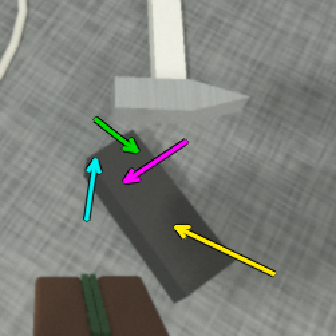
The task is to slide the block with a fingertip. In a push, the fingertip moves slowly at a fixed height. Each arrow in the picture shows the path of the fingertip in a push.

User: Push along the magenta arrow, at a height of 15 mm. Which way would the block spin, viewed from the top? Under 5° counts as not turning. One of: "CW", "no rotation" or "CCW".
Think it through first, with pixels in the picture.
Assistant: The push goes from (185, 141) to (125, 180).
In the picture, it goes mostly left.
The center of mass is at (153, 214).
The push's line passes above the center of mass.
Pushing left, above the center of mass, turns it counterclockwise.
Answer: CCW
